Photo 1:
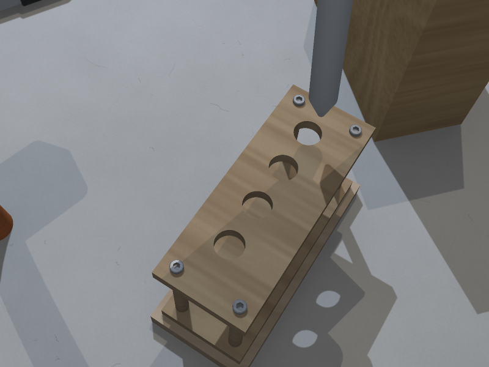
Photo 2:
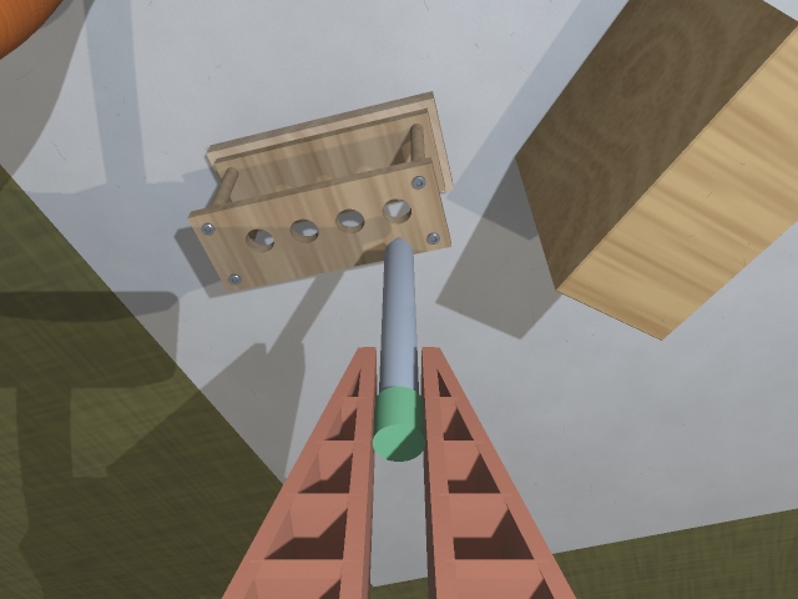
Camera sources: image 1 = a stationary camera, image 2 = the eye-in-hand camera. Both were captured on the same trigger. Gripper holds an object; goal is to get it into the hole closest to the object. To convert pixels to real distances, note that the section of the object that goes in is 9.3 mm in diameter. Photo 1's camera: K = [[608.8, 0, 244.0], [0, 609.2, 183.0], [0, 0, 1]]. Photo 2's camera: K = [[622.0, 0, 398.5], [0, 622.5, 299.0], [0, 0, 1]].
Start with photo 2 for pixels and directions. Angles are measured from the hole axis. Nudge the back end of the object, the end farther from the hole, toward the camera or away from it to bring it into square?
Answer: Away from it
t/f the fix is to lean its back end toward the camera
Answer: false
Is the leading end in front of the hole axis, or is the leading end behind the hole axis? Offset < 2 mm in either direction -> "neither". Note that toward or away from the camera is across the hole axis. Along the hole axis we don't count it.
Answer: Behind
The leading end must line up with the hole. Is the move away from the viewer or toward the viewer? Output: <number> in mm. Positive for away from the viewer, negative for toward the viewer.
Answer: -2.7
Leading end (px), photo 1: (321, 114)
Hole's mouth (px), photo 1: (307, 132)
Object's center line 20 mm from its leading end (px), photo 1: (326, 72)
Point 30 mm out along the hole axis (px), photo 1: (321, 79)
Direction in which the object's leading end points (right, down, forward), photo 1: [0.03, 0.54, 0.84]
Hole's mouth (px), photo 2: (396, 211)
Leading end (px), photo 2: (399, 240)
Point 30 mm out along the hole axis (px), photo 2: (396, 263)
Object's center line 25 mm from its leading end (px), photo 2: (399, 280)
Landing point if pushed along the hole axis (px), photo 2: (399, 218)
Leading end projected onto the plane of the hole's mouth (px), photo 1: (314, 136)
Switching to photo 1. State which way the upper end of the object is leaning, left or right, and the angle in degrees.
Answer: Left, 5 degrees
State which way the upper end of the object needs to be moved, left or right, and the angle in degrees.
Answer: Right, 5 degrees
